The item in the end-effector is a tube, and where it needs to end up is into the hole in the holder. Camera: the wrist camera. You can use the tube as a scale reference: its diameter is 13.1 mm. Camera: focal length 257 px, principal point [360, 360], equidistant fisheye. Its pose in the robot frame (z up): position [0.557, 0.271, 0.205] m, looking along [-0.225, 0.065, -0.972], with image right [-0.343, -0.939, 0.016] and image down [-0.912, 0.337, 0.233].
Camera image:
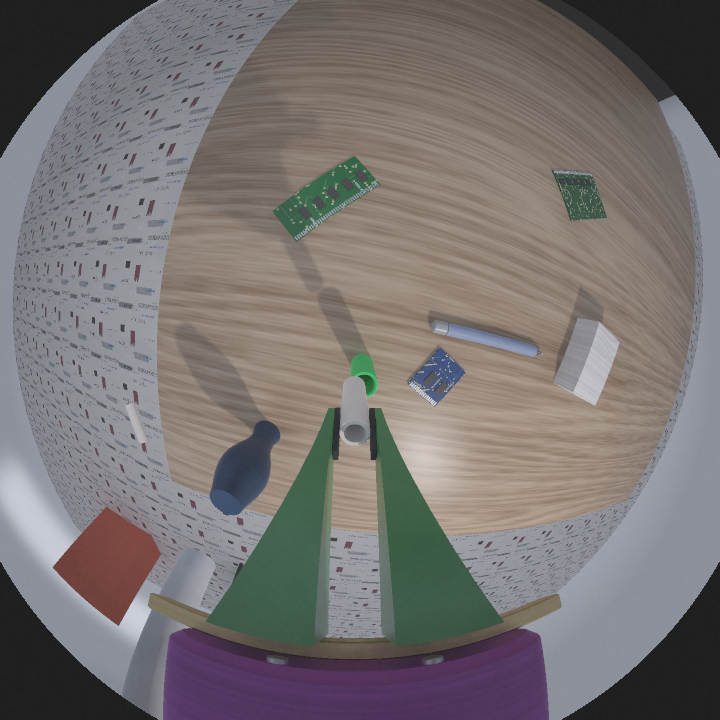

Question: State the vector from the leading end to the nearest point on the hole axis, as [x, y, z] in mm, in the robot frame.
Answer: [-4.2, -5.0, 0.0]
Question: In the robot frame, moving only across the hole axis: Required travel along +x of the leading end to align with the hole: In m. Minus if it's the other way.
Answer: -0.0042
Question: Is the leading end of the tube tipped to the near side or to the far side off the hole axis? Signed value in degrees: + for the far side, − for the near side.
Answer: -3
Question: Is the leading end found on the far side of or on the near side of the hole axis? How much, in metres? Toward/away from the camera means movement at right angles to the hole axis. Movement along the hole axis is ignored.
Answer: Near side, 0.0024 m
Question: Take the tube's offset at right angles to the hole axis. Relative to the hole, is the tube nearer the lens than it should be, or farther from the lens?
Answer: Nearer
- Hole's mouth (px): [364, 384]
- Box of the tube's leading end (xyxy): [343, 376, 365, 396]
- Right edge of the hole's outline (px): [374, 384]
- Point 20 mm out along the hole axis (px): [365, 396]
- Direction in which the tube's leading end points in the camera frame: [-0.03, -0.29, 0.96]
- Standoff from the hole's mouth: 0.0091 m
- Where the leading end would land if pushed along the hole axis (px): [354, 381]
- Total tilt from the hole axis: 4 degrees
